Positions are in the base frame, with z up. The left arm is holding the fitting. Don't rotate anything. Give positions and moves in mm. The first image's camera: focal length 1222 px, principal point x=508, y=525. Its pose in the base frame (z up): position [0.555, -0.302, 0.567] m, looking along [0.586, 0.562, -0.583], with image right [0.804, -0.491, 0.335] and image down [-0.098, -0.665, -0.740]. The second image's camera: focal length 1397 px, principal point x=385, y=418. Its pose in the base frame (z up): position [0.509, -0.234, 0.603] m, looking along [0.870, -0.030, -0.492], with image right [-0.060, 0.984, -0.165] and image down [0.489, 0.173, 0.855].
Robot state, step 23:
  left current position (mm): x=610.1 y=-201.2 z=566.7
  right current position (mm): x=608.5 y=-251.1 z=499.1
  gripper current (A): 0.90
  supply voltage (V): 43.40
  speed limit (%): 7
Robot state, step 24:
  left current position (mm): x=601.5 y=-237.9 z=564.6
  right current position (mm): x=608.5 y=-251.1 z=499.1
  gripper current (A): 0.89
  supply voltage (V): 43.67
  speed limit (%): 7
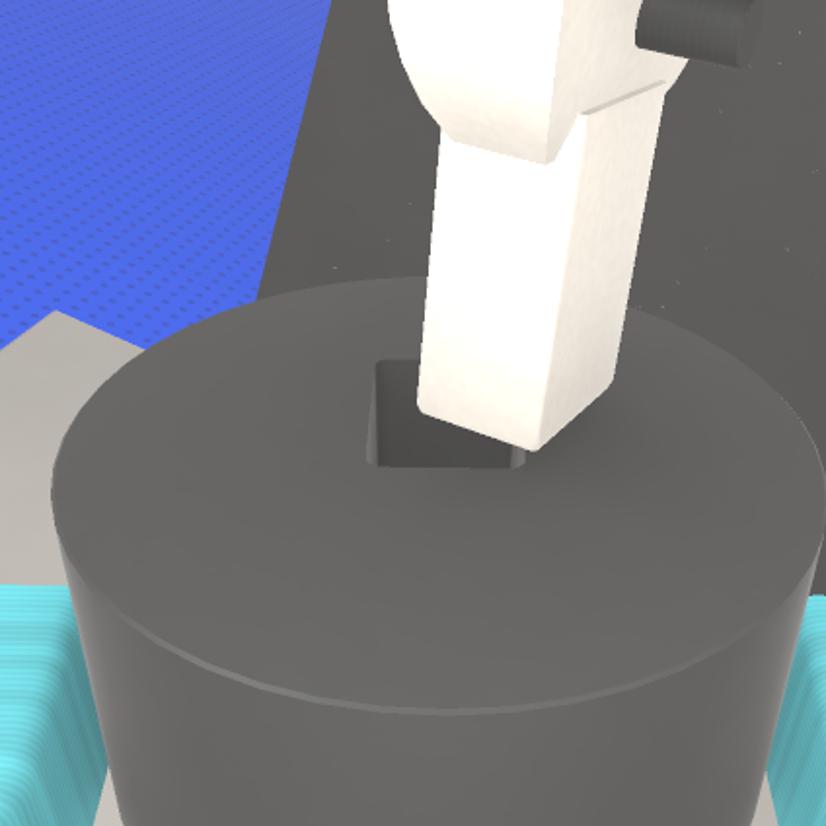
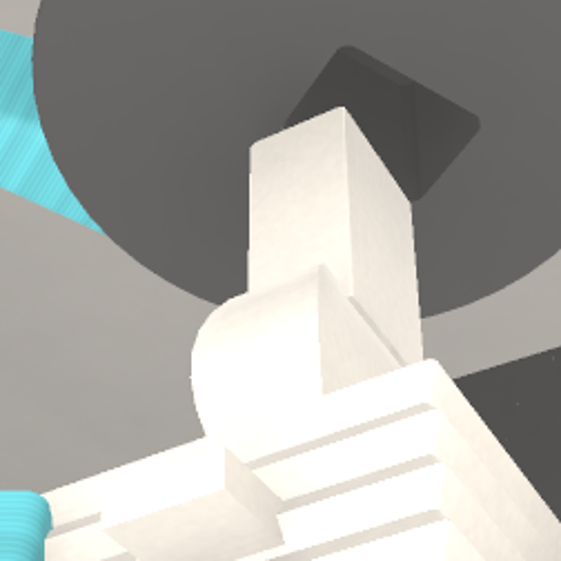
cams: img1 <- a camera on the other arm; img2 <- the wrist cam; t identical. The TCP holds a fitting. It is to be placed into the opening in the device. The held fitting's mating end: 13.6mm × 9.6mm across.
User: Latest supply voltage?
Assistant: 43.67 V
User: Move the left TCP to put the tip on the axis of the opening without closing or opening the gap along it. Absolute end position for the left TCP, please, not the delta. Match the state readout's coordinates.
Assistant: x=598.1 y=-233.7 z=563.0
